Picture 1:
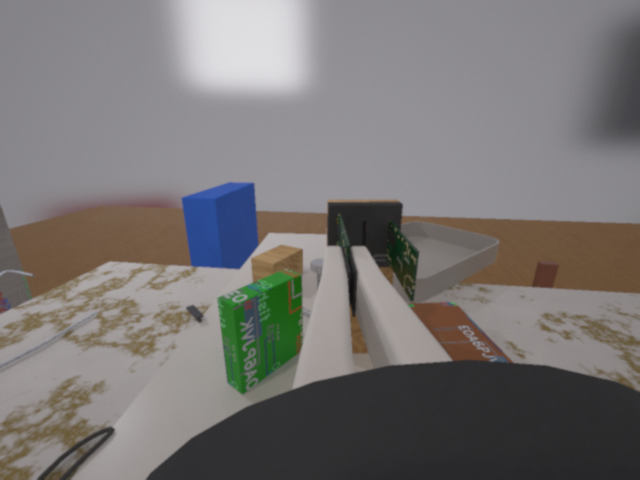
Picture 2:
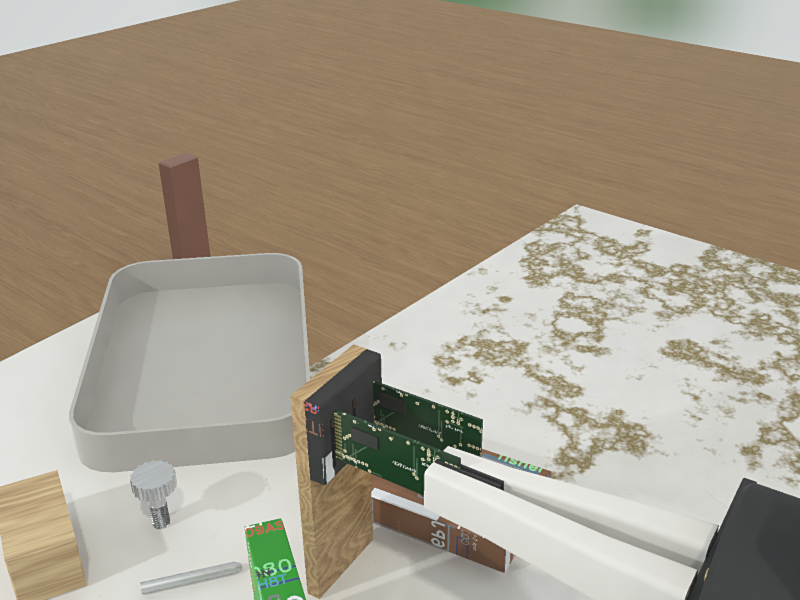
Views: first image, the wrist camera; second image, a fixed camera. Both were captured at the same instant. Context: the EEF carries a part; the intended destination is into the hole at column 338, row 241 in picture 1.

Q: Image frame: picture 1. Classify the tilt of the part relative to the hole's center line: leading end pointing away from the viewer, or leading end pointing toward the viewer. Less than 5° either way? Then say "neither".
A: neither

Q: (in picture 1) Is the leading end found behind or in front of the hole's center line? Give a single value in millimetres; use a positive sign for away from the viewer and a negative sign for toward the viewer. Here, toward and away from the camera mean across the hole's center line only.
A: -6

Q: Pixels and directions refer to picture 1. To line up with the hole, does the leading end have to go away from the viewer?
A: Yes

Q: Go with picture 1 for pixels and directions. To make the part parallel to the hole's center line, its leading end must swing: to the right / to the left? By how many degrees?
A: 0°
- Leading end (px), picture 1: [338, 233]
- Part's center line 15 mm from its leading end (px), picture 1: [340, 240]
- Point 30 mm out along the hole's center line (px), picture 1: [341, 257]
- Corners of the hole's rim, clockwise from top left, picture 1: [336, 220], [340, 220], [339, 260], [335, 260]
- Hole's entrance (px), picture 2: [333, 443]
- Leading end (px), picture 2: [335, 434]
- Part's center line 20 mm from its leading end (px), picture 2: [372, 449]
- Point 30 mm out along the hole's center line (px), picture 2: [388, 466]
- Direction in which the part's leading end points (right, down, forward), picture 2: [-0.85, -0.26, 0.46]
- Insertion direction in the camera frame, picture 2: [-0.85, -0.26, 0.46]
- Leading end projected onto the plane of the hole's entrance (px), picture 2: [332, 432]
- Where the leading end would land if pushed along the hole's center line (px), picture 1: [338, 232]

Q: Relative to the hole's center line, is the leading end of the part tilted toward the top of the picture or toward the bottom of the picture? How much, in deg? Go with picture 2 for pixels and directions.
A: 0°
